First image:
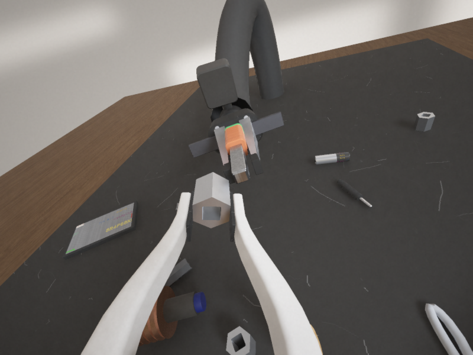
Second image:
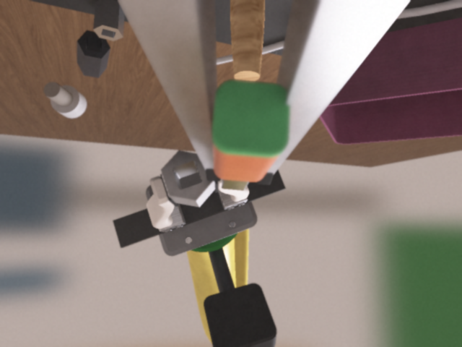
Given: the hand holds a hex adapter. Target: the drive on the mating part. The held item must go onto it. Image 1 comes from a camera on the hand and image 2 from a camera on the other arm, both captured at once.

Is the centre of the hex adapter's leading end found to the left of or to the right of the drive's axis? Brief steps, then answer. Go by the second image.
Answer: Leading end at (187, 175), drive at (233, 179)
Gap along the axis ≈ 0.3 mm
Pushed straight on, it lands at (187, 174)
Its miss has a component of 46.5 px to the left
Scale that way ≈ 2.44 px/mm
Offset = 46.5 / 2.44 = 19.1 mm
Answer: left

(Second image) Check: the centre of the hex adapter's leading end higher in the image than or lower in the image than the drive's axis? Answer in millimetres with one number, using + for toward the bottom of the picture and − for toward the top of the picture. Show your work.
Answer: Leading end at (187, 175), drive at (233, 179)
Gap along the axis ≈ 0.3 mm
Pushed straight on, it lands at (187, 174)
Its miss has a component of 3.7 px toward the top of the picture
Scale that way ≈ 2.4 px/mm
Offset = 3.7 / 2.4 = 1.5 mm
Answer: -1.5

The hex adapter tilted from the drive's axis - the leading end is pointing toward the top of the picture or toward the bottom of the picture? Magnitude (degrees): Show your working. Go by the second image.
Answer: Leading end at (187, 175)
20 mm back along its center line: (191, 183)
If it were straight, that would be at (190, 183)
The difference has a component of 0.0 px toward the bottom of the picture
At about 2.1 px/mm, that's 0.0 / 2.1 = 0.0 mm
Its rear end leans asin(0.0 / 20) = 0° that way
Answer: 0 deg

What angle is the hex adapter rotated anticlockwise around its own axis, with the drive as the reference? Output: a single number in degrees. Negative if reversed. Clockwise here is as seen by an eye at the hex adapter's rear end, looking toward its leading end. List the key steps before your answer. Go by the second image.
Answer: Across its leading end, its midline runs from (164, 183) to (209, 167)
Matched to the drive, that would run from (163, 173) to (211, 177)
So it's rolled about 24° clockwise
Answer: -24

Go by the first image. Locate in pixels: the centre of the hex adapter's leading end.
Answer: (212, 187)

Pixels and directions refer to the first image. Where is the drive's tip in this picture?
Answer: (241, 177)

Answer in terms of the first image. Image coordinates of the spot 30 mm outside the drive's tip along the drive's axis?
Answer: (246, 211)

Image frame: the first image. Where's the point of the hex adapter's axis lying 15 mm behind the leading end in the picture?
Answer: (211, 203)

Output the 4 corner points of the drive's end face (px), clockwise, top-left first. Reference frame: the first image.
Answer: (233, 174), (245, 170), (249, 180), (237, 184)

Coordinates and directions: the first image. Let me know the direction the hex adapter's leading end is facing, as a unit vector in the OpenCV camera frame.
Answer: [-0.08, -0.56, 0.82]

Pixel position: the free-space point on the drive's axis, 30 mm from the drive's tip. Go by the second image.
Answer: (230, 190)

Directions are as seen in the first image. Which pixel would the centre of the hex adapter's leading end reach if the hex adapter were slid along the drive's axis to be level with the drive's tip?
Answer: (212, 186)
